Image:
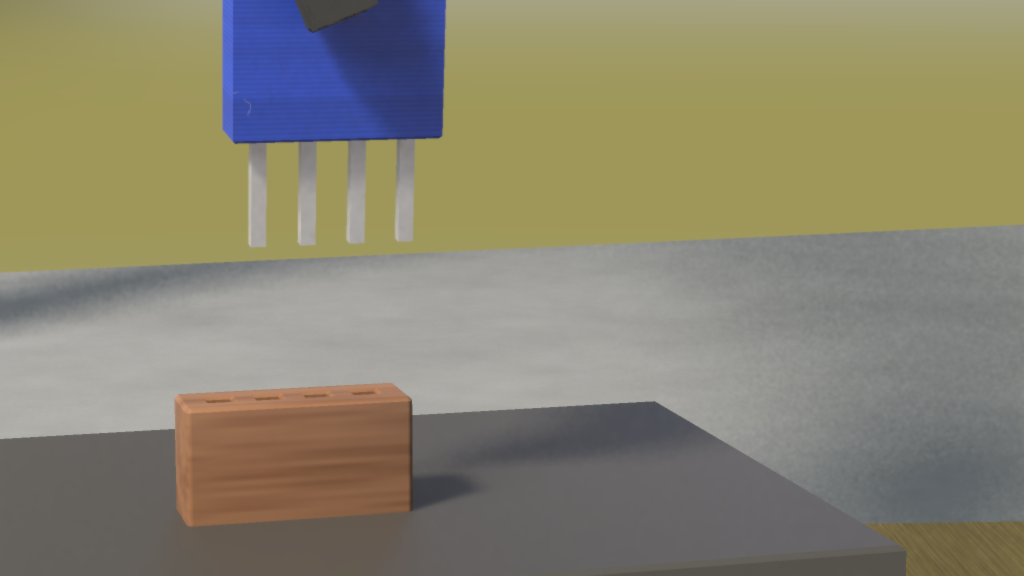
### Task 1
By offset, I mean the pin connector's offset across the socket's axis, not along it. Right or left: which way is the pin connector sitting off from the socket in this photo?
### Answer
right
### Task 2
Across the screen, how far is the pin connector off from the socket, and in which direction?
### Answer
4.0 mm to the right
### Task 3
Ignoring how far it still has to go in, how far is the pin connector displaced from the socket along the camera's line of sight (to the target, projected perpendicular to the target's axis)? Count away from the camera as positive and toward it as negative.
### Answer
-1.2 mm
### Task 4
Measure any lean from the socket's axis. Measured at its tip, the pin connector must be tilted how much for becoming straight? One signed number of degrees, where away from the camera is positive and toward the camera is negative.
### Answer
-6°
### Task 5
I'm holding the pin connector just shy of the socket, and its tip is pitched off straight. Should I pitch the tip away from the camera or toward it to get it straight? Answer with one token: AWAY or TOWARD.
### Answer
TOWARD
